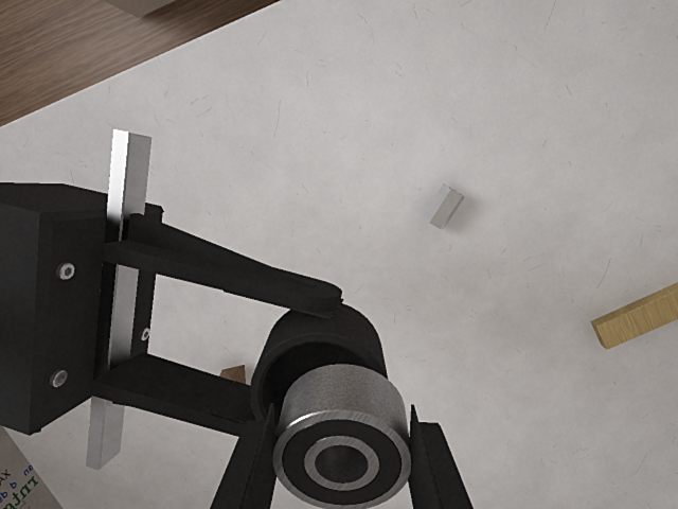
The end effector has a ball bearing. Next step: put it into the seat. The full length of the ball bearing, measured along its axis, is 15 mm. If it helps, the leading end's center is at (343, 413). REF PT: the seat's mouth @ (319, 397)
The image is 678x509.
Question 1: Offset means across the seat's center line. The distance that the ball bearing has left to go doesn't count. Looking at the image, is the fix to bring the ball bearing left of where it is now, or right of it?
The fix is to bring it left.
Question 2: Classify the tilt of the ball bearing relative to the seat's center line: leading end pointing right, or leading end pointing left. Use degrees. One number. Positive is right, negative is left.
1
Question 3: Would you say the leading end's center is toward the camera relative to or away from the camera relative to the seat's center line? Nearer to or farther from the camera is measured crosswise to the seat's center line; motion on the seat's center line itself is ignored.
toward
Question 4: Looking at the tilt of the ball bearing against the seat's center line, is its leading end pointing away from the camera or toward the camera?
toward
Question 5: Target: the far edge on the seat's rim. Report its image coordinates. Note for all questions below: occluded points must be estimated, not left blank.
(317, 447)
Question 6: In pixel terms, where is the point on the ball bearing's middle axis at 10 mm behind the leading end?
(342, 446)
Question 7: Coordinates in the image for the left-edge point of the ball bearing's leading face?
(282, 409)
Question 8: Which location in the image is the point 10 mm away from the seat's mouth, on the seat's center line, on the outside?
(317, 421)
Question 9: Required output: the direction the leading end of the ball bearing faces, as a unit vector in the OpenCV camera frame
[0.04, -0.39, 0.92]
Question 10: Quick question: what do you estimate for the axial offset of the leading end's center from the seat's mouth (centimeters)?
0.7
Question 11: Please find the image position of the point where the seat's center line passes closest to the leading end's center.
(318, 414)
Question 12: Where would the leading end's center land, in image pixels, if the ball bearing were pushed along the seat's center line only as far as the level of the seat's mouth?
(343, 396)
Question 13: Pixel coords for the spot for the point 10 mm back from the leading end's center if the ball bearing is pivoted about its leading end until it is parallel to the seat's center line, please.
(343, 441)
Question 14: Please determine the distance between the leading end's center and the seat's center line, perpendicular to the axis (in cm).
0.7
